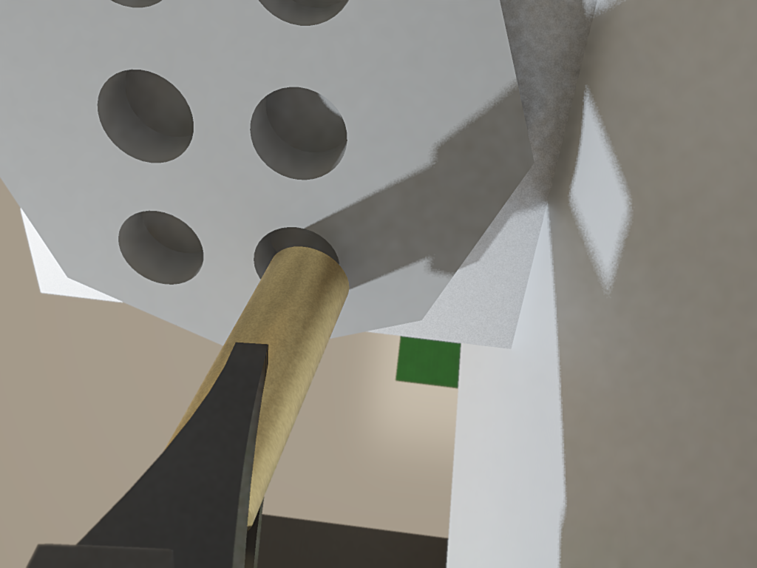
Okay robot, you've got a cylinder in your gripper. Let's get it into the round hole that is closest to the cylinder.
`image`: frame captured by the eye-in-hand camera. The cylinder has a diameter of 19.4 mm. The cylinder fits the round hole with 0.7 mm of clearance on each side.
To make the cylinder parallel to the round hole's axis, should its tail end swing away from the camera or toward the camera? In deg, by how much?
Toward, 10°
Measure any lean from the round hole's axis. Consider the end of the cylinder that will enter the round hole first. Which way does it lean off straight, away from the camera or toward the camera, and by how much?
Toward the camera, 10°
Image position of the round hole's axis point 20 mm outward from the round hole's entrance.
[279, 315]
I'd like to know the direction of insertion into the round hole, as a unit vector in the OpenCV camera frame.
[0.09, -0.56, 0.82]
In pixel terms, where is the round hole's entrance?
[296, 264]
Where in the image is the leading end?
[309, 279]
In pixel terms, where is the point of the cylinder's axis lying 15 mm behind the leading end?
[287, 324]
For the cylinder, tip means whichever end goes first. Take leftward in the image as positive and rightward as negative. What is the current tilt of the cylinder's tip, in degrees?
-6°
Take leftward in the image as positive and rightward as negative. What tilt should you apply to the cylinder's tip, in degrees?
6°
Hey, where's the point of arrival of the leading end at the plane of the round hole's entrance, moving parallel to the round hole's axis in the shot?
[313, 267]
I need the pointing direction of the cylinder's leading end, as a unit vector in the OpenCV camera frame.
[0.24, -0.65, 0.72]
